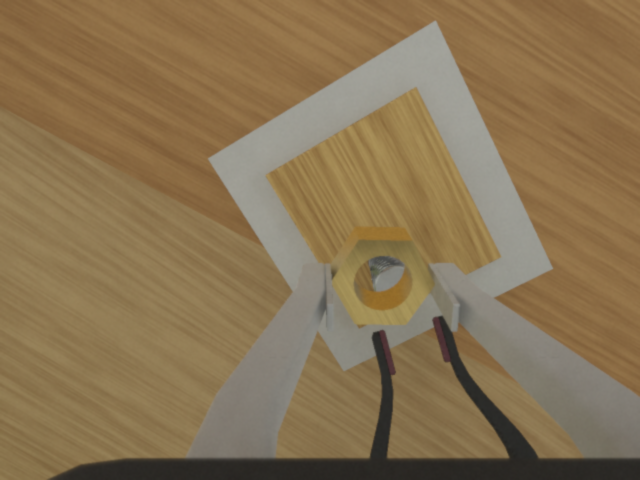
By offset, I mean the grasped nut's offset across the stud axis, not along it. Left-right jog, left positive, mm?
-5.0 mm

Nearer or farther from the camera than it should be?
nearer

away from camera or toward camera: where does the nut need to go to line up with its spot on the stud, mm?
away from camera, 20.4 mm

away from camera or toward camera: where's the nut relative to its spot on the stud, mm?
toward camera, 20.4 mm
